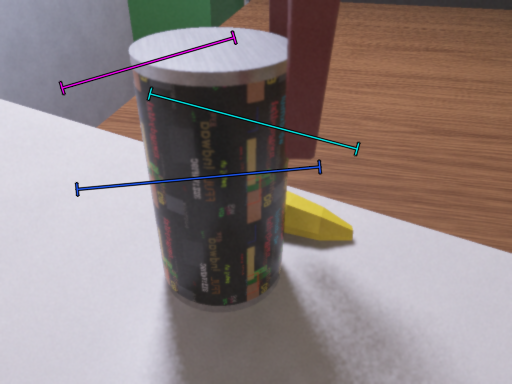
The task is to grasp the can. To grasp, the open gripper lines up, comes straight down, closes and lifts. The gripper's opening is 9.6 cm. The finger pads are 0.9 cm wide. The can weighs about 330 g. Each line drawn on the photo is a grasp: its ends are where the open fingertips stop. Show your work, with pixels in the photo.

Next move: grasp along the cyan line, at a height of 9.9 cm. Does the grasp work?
Open fingertips: (149, 93) and (357, 149)
Way in: a finger hits the can at (134, 42).
Answer: No.
